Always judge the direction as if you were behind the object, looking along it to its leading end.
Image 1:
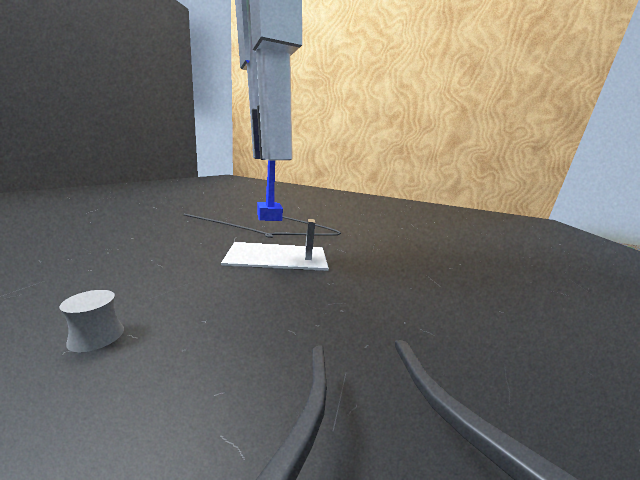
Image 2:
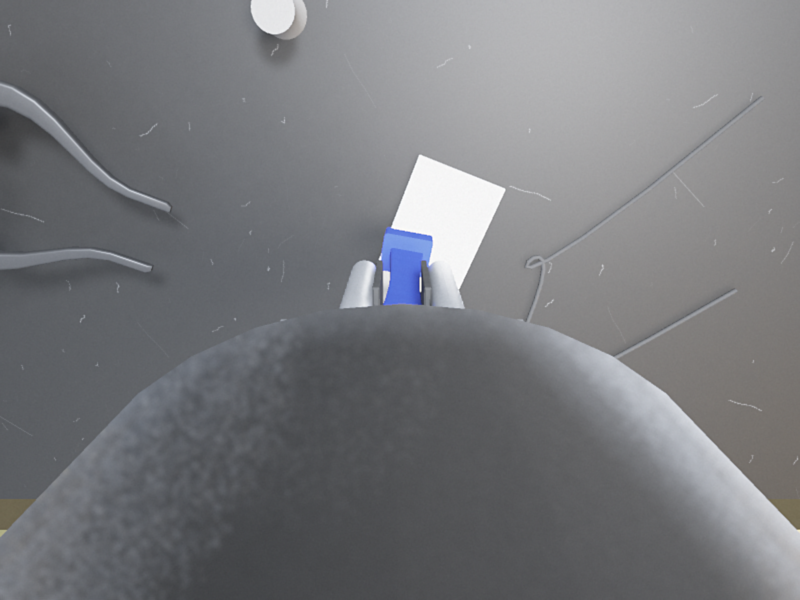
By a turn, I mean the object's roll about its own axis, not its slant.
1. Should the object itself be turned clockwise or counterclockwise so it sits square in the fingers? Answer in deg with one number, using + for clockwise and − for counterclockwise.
-10
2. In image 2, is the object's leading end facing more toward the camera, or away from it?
away
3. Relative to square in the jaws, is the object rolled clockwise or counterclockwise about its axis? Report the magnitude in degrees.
clockwise, 10°
